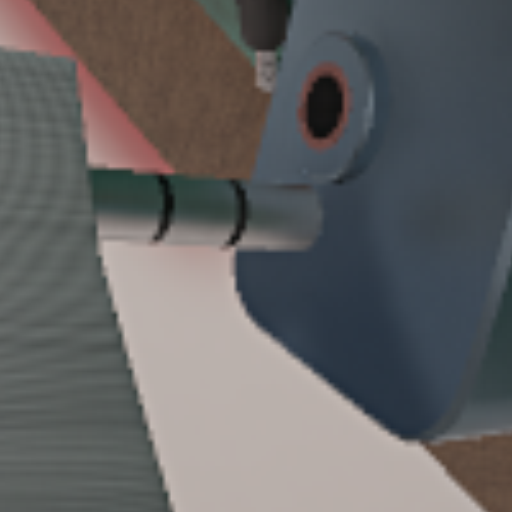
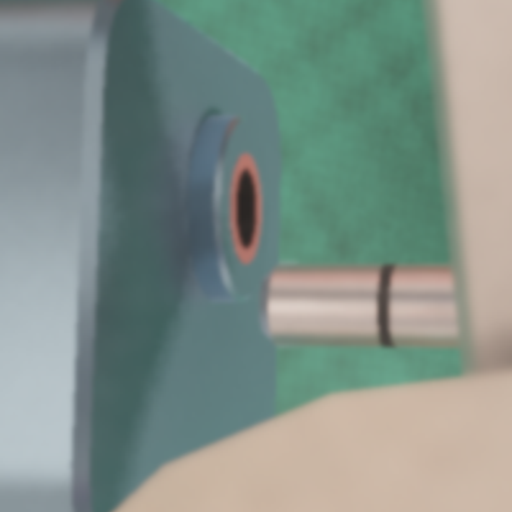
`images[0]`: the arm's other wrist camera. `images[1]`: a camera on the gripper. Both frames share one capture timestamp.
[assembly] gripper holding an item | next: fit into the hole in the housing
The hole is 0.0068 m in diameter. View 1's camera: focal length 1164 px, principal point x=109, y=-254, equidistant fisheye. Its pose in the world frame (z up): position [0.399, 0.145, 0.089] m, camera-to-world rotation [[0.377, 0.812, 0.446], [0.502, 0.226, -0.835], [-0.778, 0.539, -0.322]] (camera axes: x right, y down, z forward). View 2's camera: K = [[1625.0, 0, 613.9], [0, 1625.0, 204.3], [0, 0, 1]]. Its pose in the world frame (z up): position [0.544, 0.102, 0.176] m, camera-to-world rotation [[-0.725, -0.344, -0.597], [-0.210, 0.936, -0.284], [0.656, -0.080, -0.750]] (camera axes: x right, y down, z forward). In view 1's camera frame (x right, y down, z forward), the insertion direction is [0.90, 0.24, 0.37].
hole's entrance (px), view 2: x=245, y=208
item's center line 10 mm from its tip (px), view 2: x=397, y=305
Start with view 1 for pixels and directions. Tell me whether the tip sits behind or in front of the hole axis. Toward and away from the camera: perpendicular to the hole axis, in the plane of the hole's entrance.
in front
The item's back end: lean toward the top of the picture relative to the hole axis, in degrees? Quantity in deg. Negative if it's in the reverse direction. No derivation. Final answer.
0.2
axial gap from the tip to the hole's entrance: 4.4 mm
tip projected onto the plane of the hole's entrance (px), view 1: x=347, y=219
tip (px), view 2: x=266, y=304
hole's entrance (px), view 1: x=323, y=106
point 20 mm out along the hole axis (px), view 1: x=147, y=86
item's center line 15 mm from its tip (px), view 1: x=170, y=209
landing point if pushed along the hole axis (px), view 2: x=210, y=304
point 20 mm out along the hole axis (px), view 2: x=487, y=207
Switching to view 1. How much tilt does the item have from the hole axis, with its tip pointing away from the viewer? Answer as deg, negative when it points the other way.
0.6
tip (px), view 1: x=309, y=217
